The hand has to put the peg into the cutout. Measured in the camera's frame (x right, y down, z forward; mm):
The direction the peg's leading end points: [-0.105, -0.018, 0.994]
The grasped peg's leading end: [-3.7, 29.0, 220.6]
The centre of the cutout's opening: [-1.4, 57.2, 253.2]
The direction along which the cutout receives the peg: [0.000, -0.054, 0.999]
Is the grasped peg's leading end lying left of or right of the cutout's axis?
left
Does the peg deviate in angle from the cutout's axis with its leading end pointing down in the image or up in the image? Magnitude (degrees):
down, 2.0 degrees
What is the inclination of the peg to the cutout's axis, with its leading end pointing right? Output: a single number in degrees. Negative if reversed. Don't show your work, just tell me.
-6.0
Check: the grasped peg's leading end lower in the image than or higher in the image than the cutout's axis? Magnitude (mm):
higher, 30.0 mm
